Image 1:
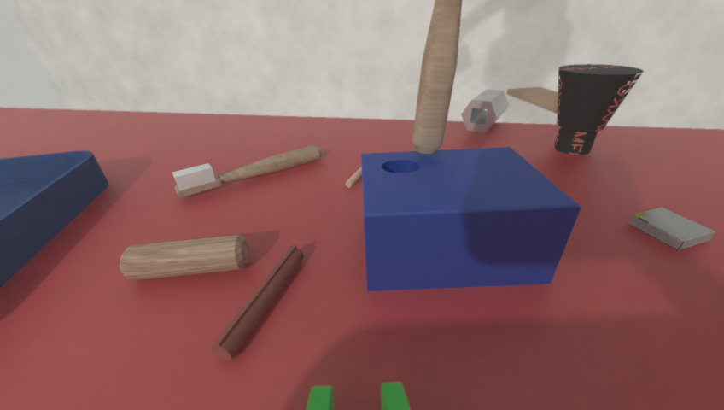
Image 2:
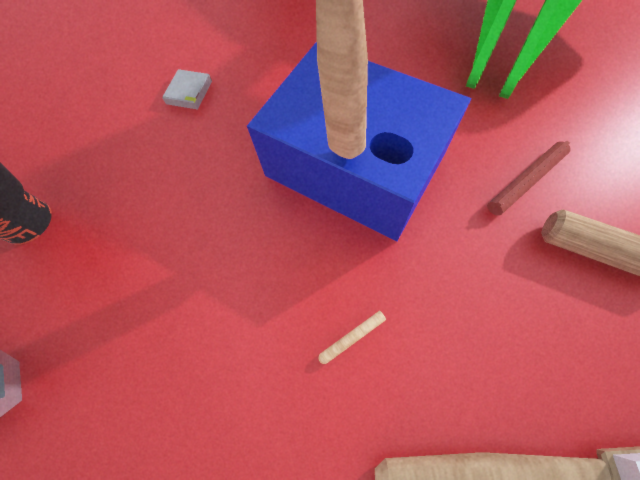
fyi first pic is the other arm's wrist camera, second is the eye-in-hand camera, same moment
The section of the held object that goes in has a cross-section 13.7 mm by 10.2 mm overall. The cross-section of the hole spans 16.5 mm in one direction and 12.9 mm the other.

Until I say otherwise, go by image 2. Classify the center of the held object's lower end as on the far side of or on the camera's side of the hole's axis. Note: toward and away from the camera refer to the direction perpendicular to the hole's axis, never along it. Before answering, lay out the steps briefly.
Image 2: lower end at (347, 151), hole at (391, 147)
Image 1: lower end at (426, 151), hole at (400, 166)
Let g be the gap along the axis, d the offset away from image 2's camera, and s the offset to the right in image 2
s ≈ -15.9 mm
In image 2 it looks -3.9 mm out along the axis: 0.63 g + 0.78 d + 0.08 s = -3.9
In image 1 it looks 7.1 mm out along the axis: 0.91 g - 0.36 d - 0.2 s = 7.1
Solving: g = 2.3 mm, d = -5.2 mm
Answer: camera's side

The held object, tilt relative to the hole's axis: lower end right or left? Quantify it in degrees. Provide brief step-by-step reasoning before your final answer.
Lower end at (347, 151)
50 mm back along its center line: (339, 7)
If it were straight, that would be at (352, 11)
The difference has a component of 13.9 px left
At about 4.38 px/mm, that's 13.9 / 4.38 = 3.2 mm
Its upper end leans asin(3.2 / 50) = 4° that way, so its lower end points right
Answer: 4 degrees right

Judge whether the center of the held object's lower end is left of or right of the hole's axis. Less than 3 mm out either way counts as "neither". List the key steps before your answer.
Lower end at (347, 151), hole at (391, 147)
Gap along the axis ≈ 2.1 mm
Pushed straight in, it lands at (347, 154)
Its miss has a component of 43.0 px left
Scale that way ≈ 2.7 px/mm
Offset = 43.0 / 2.7 = 15.9 mm
Answer: left

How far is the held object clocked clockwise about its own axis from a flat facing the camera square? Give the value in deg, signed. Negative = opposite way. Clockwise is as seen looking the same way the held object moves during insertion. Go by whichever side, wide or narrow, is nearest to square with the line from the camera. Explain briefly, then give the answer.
Across its lower end, its midline runs from (337, 147) to (357, 154)
Square to the camera, that would run from (336, 152) to (358, 150)
So it's rolled about 29° clockwise
Answer: 29

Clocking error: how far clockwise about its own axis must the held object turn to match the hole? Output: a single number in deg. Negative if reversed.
3

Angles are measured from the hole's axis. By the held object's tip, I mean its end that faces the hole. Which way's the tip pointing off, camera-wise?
Toward the camera.

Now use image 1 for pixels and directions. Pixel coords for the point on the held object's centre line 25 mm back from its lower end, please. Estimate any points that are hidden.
(434, 94)

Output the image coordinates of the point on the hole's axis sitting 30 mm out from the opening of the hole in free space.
(402, 94)

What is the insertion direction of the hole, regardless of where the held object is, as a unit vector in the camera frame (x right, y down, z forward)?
[0.04, 0.85, 0.53]

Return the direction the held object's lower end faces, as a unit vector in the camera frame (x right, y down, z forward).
[-0.03, 0.85, 0.53]

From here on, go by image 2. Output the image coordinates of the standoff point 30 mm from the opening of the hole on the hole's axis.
(406, 81)

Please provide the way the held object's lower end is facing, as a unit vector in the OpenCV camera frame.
[0.11, 0.41, 0.90]

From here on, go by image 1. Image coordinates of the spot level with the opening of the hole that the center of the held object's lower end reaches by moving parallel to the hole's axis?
(425, 155)
